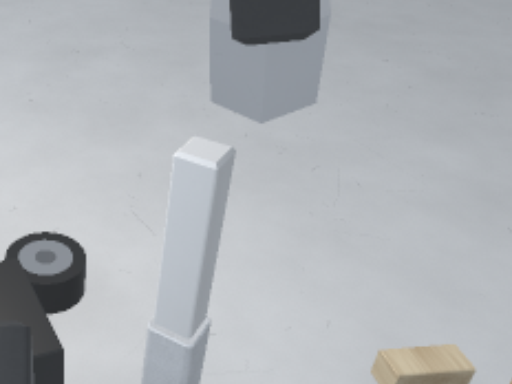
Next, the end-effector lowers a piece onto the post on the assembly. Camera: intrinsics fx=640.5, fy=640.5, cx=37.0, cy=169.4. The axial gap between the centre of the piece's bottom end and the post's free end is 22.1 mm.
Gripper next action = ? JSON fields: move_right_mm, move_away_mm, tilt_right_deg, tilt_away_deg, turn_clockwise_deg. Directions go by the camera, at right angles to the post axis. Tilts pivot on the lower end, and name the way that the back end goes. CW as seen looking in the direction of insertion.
{"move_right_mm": -10.9, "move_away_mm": 3.9, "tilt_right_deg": 5, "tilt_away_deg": 22, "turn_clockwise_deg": 21}

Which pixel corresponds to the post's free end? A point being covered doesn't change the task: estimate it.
[205, 149]

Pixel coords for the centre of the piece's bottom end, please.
[262, 83]

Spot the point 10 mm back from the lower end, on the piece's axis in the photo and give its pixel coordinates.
[265, 51]

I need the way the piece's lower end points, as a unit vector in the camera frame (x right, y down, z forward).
[0.21, 0.62, 0.76]

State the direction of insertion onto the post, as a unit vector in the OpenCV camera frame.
[0.01, 0.85, 0.52]

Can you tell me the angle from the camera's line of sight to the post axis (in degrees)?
61 degrees

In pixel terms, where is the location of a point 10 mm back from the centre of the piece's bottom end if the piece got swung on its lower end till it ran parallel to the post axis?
[270, 42]

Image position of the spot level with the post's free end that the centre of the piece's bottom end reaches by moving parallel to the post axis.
[247, 162]

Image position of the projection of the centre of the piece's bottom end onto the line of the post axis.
[217, 71]
